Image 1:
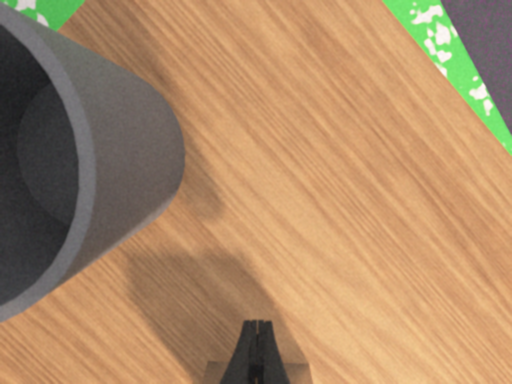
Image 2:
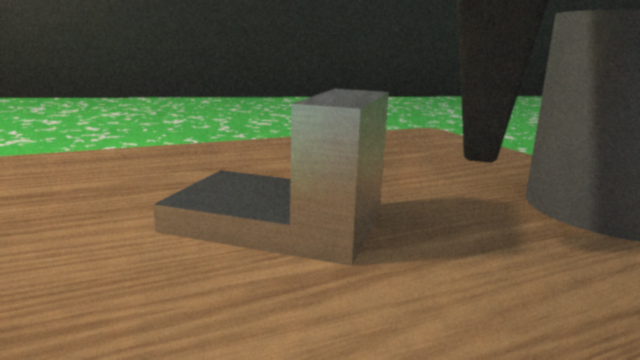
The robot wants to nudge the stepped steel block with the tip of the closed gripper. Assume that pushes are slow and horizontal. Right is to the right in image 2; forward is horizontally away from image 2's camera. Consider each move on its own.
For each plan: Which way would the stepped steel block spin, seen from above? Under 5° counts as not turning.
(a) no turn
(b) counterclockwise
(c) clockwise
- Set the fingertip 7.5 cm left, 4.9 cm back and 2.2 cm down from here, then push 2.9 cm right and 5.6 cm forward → b
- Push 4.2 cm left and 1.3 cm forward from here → a
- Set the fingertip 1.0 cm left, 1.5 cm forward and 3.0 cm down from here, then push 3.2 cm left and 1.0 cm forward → b
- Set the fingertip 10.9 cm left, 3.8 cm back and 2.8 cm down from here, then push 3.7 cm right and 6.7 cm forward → c
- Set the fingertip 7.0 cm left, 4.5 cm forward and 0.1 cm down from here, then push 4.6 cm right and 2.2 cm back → c
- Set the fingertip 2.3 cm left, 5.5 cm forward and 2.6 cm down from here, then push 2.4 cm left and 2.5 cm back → a
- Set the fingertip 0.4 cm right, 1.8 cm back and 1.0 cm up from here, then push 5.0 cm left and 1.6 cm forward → c
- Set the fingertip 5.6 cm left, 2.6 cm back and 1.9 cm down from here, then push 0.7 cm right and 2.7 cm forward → b
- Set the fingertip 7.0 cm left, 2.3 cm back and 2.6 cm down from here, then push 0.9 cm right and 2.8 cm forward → a
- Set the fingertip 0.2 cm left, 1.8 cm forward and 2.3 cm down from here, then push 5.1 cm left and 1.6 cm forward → b
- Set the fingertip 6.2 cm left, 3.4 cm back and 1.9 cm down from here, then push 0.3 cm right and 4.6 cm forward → a
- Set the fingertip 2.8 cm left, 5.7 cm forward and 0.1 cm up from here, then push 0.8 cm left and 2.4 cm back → c
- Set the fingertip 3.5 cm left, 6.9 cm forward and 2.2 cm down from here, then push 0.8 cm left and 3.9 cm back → c
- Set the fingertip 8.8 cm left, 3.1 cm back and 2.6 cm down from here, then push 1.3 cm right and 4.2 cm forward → c
